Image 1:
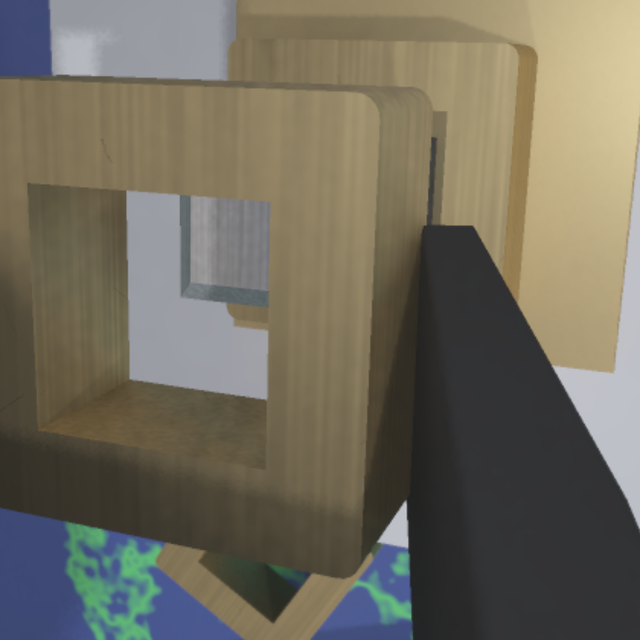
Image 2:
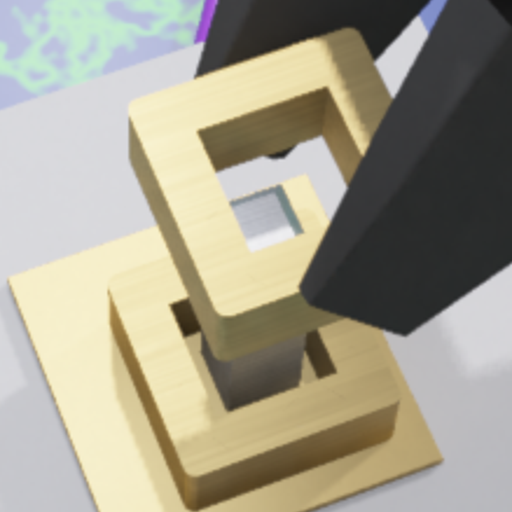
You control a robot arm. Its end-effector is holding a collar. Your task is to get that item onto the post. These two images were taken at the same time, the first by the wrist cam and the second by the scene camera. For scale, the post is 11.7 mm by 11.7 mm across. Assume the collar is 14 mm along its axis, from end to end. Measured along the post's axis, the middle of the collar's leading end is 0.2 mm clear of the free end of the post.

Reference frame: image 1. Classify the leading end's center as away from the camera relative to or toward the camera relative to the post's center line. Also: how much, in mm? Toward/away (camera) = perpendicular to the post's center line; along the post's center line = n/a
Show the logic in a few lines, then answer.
Image 1: leading end at (227, 286), post at (230, 242)
Image 2: leading end at (285, 216), post at (259, 224)
Let g be the gap along the axis, d the offset away from image 1's camera, and s the offset downward in image 1
s ≈ 3.3 mm
In image 1 it looks 1.6 mm out along the axis: 0.44 g + 0.9 d - 0.04 s = 1.6
In image 2 it looks 1.4 mm out along the axis: 0.46 g - 0.54 d + 0.71 s = 1.4
Solving: g = 0.1 mm, d = 1.9 mm
So: away, 1.9 mm

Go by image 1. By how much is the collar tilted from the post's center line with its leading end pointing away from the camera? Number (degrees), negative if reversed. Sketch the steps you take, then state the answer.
If it were straight, the collar would be seen about 27° from end-on
It's seen about 28° from end-on
Its tail end leans 28 - 27 = 1° away from the camera, so its leading end points toward the camera
So: -1

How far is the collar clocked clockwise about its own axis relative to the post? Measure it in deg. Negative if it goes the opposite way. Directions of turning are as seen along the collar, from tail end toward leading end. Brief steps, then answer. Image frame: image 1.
Across its leading end, its midline runs from (226, 472) to (228, 80)
Matched to the post, that would run from (226, 472) to (228, 80)
So it's rolled about 0°
So: 0

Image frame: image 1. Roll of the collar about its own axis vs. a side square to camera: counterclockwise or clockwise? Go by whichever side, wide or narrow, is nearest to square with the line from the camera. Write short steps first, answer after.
Across its leading end, its midline runs from (226, 472) to (228, 80)
Square to the camera, that would run from (312, 465) to (140, 102)
So it's rolled about 29° clockwise
So: clockwise

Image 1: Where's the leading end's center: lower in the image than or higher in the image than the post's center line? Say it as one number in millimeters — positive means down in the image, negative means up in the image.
3.3

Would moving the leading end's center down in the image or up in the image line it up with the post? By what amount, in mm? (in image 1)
up, 3.3 mm
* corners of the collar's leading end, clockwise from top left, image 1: (49, 74), (435, 87), (411, 505), (63, 443)
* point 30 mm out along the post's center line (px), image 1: (21, 323)
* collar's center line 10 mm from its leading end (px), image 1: (173, 311)
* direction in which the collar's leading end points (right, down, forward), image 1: [0.36, -0.23, 0.90]
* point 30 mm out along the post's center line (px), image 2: (267, 117)
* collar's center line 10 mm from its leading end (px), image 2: (288, 182)
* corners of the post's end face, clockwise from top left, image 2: (223, 210), (274, 192), (296, 239), (245, 257)
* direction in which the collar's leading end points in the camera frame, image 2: [0.03, 0.58, 0.81]
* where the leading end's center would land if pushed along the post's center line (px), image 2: (285, 217)
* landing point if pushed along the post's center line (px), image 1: (228, 285)
